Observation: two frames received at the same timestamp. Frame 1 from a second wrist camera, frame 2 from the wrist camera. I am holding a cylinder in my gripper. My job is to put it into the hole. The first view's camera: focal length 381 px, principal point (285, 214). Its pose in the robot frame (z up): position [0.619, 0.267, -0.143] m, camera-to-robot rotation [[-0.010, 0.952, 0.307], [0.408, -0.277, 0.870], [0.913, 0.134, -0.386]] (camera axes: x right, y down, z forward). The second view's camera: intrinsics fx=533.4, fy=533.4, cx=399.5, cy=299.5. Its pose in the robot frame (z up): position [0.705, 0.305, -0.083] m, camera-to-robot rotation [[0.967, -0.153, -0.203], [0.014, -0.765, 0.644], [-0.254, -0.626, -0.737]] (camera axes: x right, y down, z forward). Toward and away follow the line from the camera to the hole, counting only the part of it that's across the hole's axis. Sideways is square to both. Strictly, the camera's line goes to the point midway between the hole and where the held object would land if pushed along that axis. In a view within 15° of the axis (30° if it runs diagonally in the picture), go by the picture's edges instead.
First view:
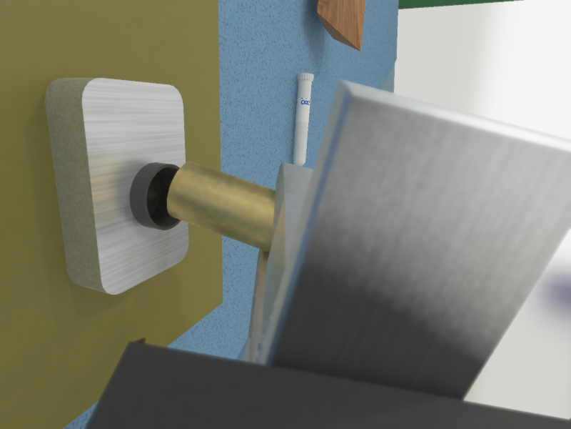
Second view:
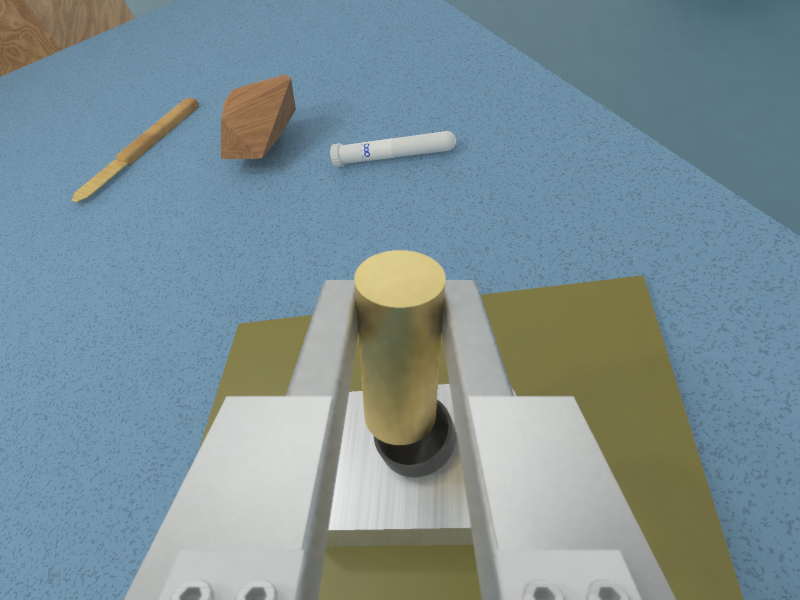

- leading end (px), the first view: (183, 189)
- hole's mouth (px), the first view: (168, 197)
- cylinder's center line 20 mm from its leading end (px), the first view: (224, 204)
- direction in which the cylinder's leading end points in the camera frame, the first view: [-0.93, -0.32, 0.16]
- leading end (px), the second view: (400, 414)
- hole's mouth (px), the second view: (412, 429)
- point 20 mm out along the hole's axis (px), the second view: (397, 402)
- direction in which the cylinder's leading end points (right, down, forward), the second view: [0.00, 0.75, 0.66]
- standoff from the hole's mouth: 5.2 mm
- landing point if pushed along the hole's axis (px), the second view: (403, 421)
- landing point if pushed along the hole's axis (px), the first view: (173, 188)
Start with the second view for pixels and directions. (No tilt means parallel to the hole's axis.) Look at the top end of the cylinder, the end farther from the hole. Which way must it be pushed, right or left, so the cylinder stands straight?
Left
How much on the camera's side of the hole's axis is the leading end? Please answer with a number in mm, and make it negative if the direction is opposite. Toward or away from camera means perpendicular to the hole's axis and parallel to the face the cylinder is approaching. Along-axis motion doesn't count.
-4.7
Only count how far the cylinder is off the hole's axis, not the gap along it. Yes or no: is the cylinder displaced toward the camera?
No
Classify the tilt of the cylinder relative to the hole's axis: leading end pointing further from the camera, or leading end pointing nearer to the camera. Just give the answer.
nearer
